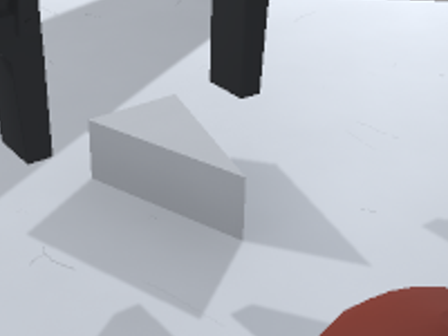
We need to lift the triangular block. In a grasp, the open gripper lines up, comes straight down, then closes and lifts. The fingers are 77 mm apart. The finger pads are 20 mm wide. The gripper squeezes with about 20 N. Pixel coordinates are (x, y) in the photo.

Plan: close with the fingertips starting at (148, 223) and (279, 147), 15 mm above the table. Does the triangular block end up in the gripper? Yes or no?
Yes
